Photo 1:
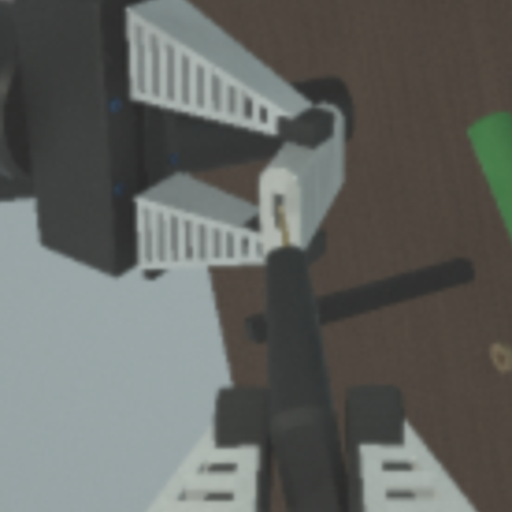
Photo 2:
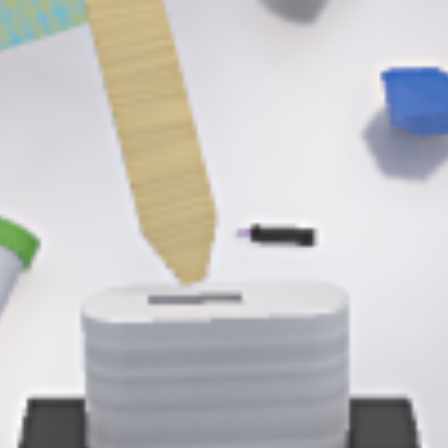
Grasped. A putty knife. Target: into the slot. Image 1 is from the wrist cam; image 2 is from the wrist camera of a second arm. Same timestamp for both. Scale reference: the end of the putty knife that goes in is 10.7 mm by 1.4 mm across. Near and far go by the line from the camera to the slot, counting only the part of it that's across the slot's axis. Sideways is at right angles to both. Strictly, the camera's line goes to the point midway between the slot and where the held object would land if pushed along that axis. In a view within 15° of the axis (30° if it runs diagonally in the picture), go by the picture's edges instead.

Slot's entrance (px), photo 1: (278, 211)
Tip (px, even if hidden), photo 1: (283, 214)
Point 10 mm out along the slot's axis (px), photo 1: (269, 225)
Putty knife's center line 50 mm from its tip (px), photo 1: (288, 264)
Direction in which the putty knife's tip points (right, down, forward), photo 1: [-0.06, -0.27, 0.96]
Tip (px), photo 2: (194, 282)
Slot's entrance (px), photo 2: (194, 299)
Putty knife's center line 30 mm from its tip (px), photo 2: (141, 71)
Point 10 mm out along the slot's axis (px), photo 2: (193, 228)
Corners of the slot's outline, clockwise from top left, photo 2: (147, 296), (241, 293), (243, 302), (147, 305)
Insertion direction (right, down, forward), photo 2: [0.02, 0.96, 0.27]
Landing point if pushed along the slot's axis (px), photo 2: (194, 294)
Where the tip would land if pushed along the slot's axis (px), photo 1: (284, 212)

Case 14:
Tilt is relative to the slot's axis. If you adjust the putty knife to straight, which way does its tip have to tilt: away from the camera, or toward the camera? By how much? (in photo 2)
Away from the camera, 19 degrees

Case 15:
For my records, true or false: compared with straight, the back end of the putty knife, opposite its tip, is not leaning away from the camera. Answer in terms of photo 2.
False

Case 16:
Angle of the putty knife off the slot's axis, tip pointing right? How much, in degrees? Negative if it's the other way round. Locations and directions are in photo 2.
13

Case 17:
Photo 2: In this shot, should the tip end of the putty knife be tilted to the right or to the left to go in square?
It should be tilted to the left.

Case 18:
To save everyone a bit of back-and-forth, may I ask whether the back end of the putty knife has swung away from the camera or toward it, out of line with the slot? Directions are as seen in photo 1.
Toward

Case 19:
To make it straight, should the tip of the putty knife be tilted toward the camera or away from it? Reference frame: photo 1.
The tip should be tilted 20° toward the camera.
